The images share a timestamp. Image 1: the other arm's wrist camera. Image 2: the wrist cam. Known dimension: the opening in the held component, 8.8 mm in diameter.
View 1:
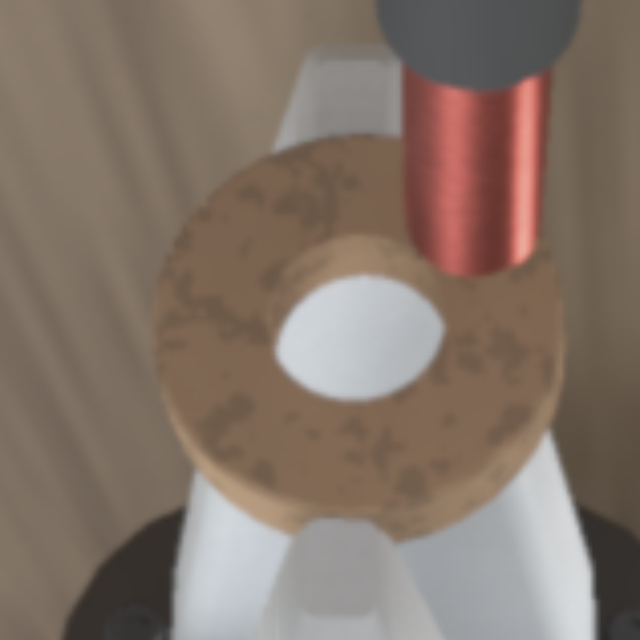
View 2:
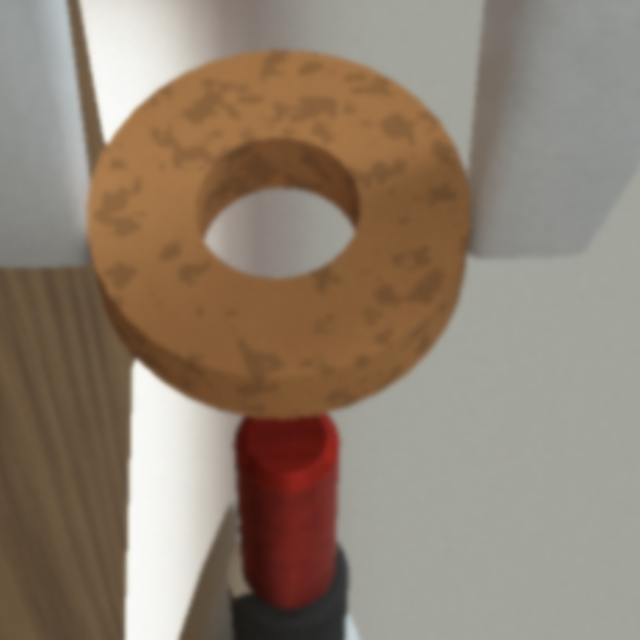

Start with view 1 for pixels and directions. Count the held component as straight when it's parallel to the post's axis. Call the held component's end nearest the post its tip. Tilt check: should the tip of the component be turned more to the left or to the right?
right
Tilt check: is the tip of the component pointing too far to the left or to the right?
left
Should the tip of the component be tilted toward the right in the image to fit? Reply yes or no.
yes
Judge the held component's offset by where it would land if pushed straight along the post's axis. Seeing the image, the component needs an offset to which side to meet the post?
The right
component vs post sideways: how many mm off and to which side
5.6 mm, left
